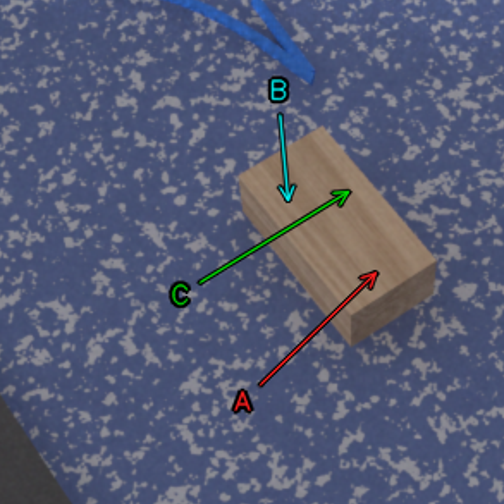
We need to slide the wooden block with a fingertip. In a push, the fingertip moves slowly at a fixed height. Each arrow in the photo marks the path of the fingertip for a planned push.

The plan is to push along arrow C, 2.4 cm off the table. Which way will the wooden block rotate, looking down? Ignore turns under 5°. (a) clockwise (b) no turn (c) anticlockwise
a
